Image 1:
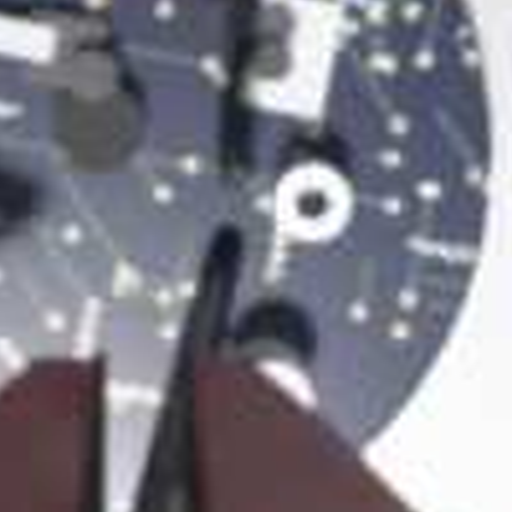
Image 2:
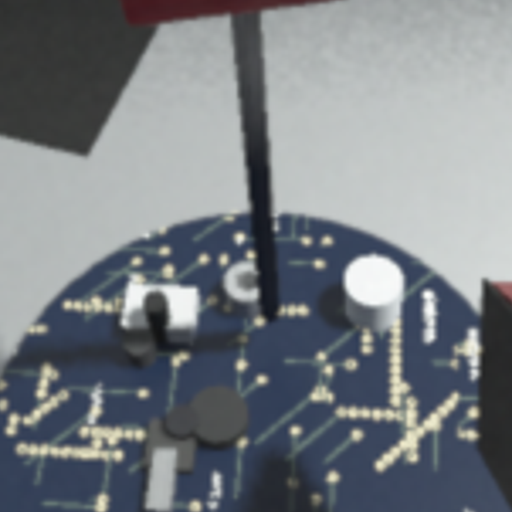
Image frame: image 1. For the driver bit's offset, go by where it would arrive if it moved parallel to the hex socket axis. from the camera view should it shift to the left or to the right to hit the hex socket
to the right
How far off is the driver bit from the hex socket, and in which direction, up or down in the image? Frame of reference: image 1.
2.5 mm down
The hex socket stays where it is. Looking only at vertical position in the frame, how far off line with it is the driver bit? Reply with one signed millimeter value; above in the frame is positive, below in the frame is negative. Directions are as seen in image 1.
-2.5 mm
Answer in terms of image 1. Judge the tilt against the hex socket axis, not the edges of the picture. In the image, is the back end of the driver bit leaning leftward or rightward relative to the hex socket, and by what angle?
Leftward, 6°
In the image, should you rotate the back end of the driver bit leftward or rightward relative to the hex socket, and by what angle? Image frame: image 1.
Rightward, 6°
